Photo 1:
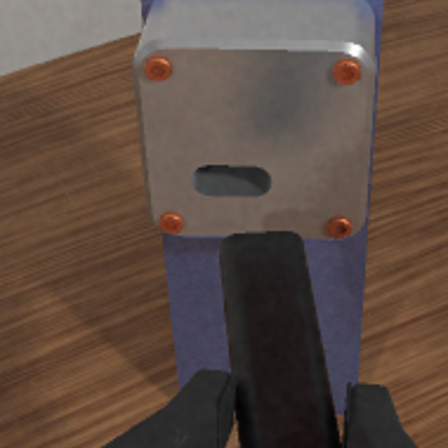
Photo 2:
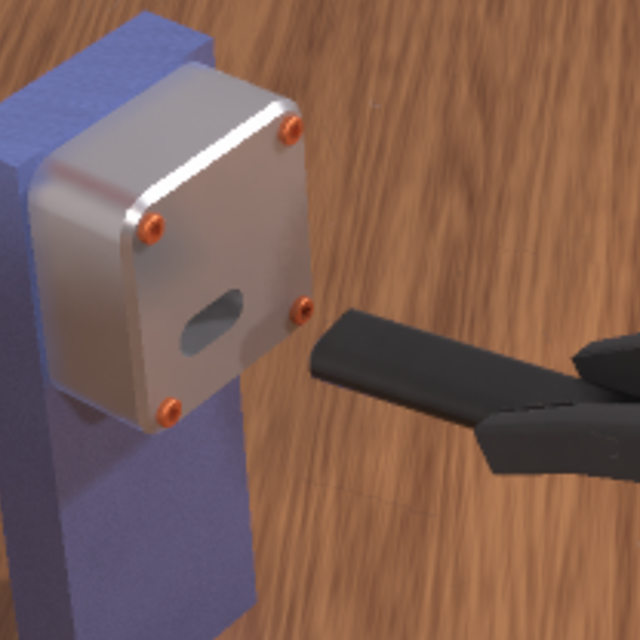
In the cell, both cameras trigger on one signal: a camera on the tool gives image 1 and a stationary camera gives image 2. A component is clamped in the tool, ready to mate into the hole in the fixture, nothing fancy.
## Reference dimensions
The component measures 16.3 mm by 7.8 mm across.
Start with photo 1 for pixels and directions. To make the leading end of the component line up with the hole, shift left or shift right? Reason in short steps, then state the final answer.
Tip at [261, 246], hole at [231, 181]
Gap along the axis ≈ 20.3 mm
Pushed straight in, it lands at [268, 181]
Its miss has a component of 36.2 px right
Scale that way ≈ 4.9 px/mm
Offset = 36.2 / 4.9 = 7.4 mm
=> left
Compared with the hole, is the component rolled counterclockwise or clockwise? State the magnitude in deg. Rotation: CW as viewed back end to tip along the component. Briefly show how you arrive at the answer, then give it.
Across its tip, its midline runs from [221, 248] to [300, 243]
Matched to the hole, that would run from [221, 249] to [300, 242]
So it's rolled about 2° clockwise
=> 2 degrees clockwise
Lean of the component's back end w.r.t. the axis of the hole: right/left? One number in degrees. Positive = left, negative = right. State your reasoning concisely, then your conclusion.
Tip at [261, 246]
30 mm back along its center line: [277, 359]
If it were straight, that would be at [249, 360]
The difference has a component of 27.9 px right
At about 5.84 px/mm, that's 27.9 / 5.84 = 4.8 mm
Its back end leans asin(4.8 / 30) = 9° that way, so its tip points left
=> -9
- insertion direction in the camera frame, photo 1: [-0.01, -0.78, 0.63]
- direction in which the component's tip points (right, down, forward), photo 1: [-0.17, -0.78, 0.61]
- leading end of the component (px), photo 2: [331, 342]
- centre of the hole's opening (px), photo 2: [211, 322]
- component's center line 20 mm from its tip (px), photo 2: [436, 375]
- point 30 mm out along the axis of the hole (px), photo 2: [348, 386]
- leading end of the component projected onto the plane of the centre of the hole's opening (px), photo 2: [240, 300]
